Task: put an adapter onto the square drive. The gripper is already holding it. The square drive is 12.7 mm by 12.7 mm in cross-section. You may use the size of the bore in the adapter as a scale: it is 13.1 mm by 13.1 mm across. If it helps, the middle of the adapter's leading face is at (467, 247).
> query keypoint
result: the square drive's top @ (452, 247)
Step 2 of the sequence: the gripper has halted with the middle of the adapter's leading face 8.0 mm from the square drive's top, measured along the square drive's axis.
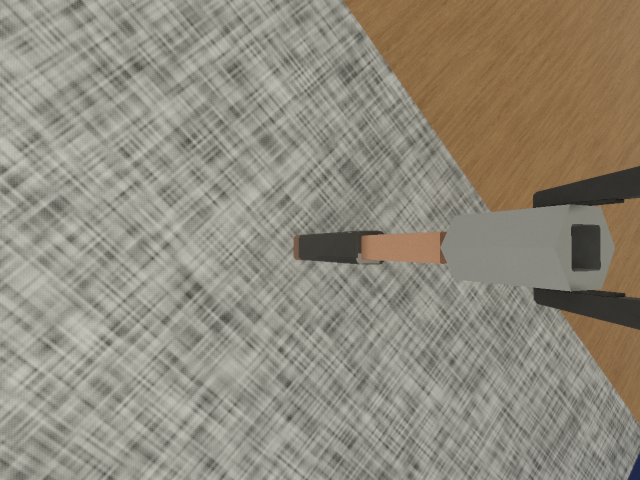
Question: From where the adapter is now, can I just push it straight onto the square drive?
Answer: Yes. It's lined up and straight, so slide it straight on.
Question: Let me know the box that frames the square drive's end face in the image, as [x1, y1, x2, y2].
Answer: [439, 231, 464, 263]
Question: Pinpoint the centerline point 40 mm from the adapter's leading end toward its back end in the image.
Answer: (573, 247)
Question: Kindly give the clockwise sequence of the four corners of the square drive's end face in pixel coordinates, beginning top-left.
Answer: (439, 231), (464, 231), (464, 263), (439, 263)
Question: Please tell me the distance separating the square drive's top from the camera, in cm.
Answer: 16.5 cm
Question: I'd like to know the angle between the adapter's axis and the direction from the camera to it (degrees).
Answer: 45 deg
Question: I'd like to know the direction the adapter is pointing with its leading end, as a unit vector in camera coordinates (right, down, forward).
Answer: [-0.42, 0.02, 0.91]
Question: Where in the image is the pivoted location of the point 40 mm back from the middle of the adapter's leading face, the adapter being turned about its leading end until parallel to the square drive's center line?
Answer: (573, 247)
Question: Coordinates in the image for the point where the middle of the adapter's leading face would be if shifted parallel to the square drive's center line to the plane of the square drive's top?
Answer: (452, 247)
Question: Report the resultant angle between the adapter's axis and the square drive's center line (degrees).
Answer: 0 deg
